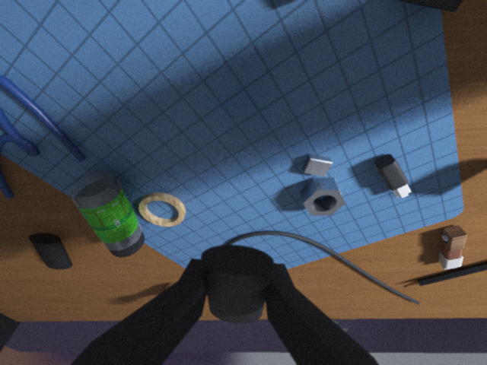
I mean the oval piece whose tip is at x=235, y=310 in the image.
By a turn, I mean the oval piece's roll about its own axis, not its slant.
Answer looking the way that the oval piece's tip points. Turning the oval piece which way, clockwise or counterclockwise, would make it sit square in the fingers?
counterclockwise
